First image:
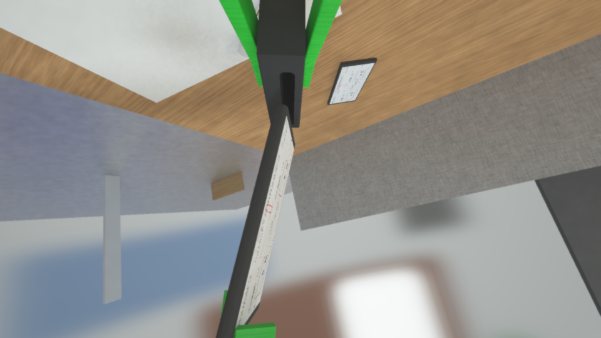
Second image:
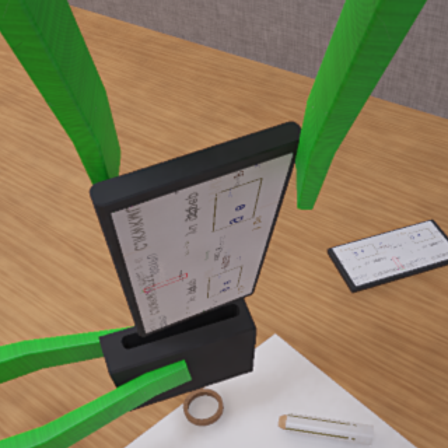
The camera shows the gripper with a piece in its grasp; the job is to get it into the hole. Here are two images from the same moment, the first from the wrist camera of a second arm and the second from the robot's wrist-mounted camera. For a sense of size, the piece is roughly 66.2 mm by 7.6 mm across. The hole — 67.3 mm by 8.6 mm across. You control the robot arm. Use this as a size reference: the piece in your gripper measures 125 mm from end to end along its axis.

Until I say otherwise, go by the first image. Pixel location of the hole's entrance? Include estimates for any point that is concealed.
(287, 104)
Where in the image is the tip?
(287, 128)
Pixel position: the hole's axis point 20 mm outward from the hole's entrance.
(287, 131)
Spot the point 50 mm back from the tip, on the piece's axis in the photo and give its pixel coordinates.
(270, 197)
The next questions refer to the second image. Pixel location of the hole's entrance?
(181, 325)
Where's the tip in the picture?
(196, 309)
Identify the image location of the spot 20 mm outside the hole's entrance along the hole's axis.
(178, 307)
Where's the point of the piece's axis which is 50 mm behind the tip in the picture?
(197, 269)
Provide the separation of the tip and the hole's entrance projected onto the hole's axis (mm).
13.1 mm
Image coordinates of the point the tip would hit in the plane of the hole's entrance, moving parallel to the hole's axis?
(198, 321)
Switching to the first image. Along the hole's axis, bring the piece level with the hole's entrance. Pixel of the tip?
(287, 111)
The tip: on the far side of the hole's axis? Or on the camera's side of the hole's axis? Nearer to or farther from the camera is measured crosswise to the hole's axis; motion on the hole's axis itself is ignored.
Far side
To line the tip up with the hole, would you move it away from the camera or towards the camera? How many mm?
Towards, 9.3 mm
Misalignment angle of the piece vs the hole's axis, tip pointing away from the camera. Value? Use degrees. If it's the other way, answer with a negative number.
-1
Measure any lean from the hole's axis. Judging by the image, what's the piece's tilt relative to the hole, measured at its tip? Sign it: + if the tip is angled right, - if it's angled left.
11°
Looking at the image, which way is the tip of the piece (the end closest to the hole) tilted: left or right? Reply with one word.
right
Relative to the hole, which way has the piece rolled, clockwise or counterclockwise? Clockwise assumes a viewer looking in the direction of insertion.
Counterclockwise
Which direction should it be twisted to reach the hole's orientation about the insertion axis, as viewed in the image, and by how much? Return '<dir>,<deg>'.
clockwise,5
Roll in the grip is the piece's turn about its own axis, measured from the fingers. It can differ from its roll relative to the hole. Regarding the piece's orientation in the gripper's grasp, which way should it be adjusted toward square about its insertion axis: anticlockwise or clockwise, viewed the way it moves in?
Clockwise
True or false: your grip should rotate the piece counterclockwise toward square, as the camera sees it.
False
